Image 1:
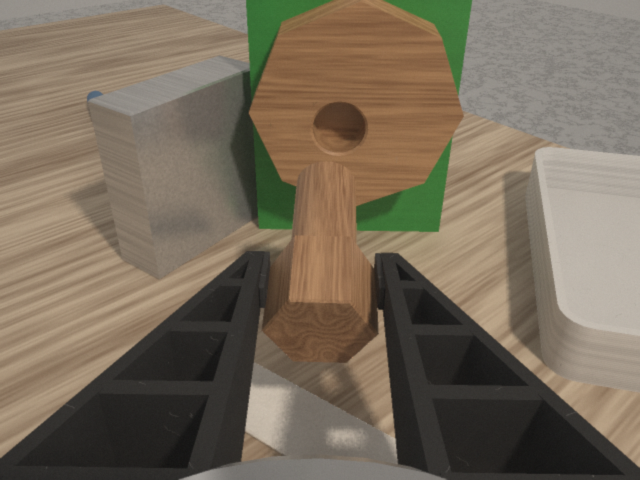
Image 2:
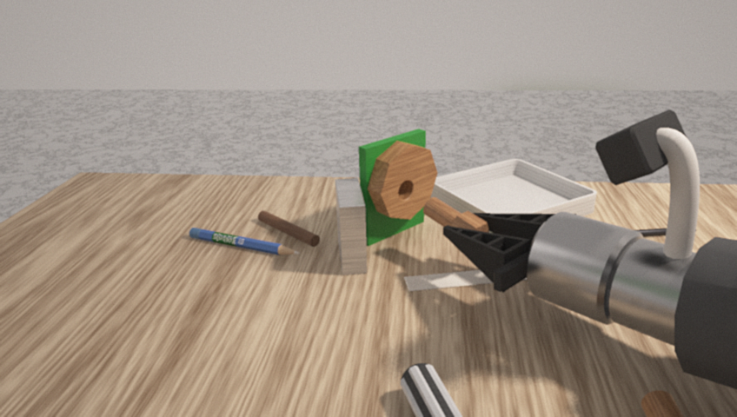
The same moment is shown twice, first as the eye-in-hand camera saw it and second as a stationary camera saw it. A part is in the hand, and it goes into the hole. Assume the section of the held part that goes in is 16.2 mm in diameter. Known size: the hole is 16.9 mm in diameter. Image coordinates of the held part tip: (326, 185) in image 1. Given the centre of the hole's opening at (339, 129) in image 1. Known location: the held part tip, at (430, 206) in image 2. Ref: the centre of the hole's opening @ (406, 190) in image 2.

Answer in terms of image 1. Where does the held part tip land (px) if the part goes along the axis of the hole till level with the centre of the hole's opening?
(327, 137)
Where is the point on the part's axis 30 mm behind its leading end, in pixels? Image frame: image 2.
(458, 224)
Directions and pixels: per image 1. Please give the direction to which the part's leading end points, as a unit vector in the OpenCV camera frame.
[0.03, -0.69, 0.72]
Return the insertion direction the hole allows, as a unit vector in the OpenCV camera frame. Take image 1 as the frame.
[0.02, -0.56, 0.83]
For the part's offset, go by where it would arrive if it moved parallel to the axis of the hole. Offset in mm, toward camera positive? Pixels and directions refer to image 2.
1.7 mm
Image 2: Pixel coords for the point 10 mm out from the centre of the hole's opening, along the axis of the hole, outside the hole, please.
(414, 193)
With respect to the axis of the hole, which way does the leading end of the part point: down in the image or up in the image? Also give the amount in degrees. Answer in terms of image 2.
Up, 9°
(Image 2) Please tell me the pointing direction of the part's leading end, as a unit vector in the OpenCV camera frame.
[-0.64, -0.46, 0.62]
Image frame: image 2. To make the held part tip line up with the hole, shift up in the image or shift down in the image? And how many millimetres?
Up, 4.4 mm
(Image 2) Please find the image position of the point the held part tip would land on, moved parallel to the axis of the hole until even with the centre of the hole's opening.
(402, 194)
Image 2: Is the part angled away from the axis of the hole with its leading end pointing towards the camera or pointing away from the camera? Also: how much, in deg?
Towards, 5°
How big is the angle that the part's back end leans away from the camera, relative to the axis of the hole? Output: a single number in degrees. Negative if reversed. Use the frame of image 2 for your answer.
+5
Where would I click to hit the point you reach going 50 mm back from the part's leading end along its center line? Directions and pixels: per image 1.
(319, 331)
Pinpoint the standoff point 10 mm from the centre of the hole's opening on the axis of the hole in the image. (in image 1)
(339, 142)
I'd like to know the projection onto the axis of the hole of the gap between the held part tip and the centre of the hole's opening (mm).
31.5 mm
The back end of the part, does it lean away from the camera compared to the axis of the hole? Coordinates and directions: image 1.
Yes
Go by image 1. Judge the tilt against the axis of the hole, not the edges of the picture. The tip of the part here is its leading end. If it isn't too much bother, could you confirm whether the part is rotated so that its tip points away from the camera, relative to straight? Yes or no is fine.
No
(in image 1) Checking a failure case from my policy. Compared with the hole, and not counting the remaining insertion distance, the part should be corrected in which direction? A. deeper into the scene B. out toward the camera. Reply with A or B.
B
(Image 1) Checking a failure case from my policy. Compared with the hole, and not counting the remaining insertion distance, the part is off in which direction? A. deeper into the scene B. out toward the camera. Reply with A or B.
A
